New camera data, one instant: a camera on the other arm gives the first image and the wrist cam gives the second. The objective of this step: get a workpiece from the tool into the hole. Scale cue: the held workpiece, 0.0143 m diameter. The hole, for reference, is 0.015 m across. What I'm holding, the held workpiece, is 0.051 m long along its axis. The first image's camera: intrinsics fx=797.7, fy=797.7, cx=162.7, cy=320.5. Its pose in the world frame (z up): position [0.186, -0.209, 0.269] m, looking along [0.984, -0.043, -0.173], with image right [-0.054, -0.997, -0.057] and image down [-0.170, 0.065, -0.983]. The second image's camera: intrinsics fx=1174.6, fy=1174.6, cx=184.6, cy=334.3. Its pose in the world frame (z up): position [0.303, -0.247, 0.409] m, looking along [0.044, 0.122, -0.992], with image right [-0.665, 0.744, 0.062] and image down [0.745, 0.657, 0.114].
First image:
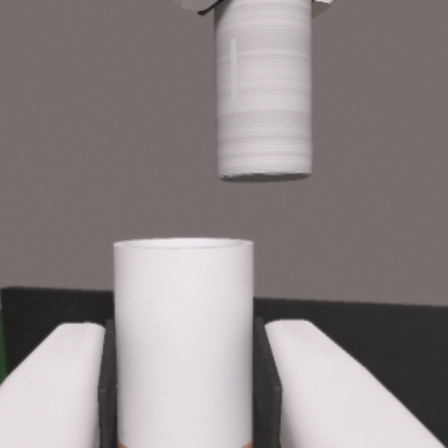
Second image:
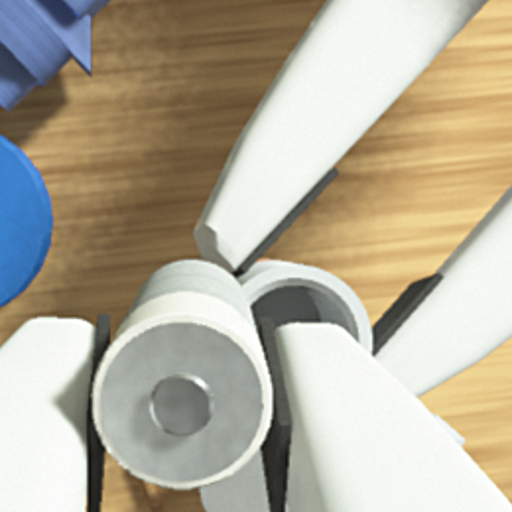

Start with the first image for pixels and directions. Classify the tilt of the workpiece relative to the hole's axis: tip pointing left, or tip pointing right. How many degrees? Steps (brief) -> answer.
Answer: Tip at (263, 179)
20 mm back along its center line: (262, 42)
If it were straight, that would be at (265, 40)
The difference has a component of 2.1 px left
At about 6.83 px/mm, that's 2.1 / 6.83 = 0.3 mm
Its back end leans asin(0.3 / 20) = 1° that way, so its tip points right
Answer: 1 deg right

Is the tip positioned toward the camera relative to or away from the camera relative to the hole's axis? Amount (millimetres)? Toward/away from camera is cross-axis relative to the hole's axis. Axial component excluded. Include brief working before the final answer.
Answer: Tip at (263, 179), hole at (183, 243)
Gap along the axis ≈ 8.9 mm
Pushed straight in, it lands at (263, 238)
Its miss has a component of 4.0 px away from the camera
Scale that way ≈ 0.51 px/mm
Offset = 4.0 / 0.51 = 7.8 mm
Answer: 7.8 mm away

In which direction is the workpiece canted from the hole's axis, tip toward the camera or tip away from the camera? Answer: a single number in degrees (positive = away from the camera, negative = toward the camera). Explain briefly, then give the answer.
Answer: If it were straight, the workpiece would be seen about 90° from end-on
It's seen about 95° from end-on
Its back end leans 95 - 90 = 5° away from the camera, so its tip points toward the camera
Answer: -5

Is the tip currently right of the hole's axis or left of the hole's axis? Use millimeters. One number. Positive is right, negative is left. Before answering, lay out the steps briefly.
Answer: Tip at (263, 179), hole at (183, 243)
Gap along the axis ≈ 8.9 mm
Pushed straight in, it lands at (263, 238)
Its miss has a component of 80.0 px right
Scale that way ≈ 6.76 px/mm
Offset = 80.0 / 6.76 = 11.8 mm
Answer: 11.8
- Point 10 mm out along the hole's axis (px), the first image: (182, 172)
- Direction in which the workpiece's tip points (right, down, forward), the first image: [0.02, 1.00, 0.09]
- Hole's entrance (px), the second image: (294, 343)
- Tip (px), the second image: (191, 318)
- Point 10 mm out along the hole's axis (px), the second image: (304, 350)
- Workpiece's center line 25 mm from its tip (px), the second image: (187, 351)
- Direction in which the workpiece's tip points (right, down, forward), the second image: [0.02, -0.15, 0.99]
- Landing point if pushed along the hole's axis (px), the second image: (188, 313)
